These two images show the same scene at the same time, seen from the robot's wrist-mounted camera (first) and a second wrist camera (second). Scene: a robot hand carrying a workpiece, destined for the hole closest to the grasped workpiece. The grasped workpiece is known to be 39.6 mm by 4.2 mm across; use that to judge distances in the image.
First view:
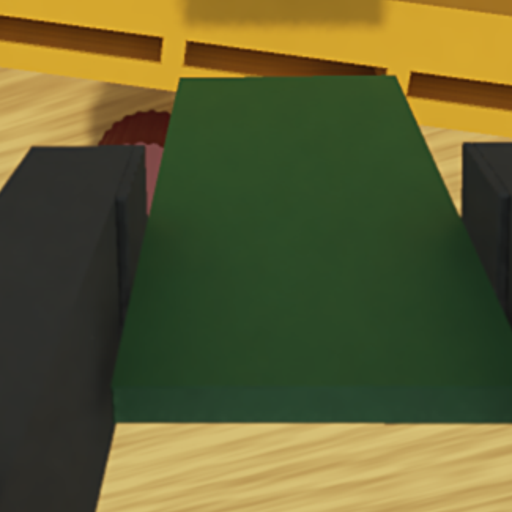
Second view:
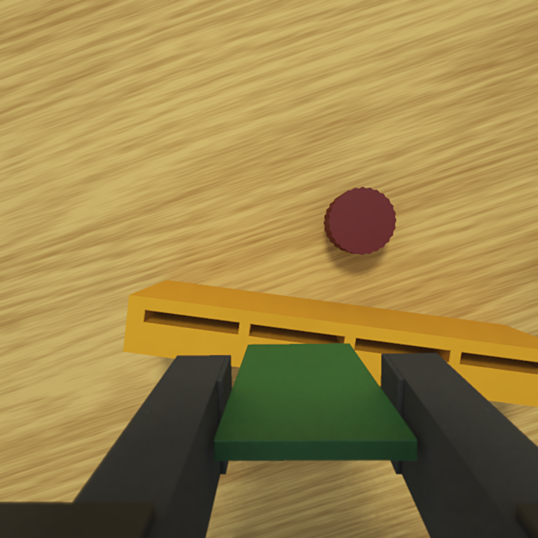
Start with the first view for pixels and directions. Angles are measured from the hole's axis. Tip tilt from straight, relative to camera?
2° toward the camera.
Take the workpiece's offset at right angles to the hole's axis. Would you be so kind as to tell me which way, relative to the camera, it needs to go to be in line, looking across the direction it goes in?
Away from the camera
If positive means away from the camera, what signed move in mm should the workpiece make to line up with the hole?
+1.2 mm
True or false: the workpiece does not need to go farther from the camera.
False
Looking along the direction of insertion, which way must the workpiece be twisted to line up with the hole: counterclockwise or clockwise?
clockwise
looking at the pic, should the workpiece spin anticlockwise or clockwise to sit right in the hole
clockwise
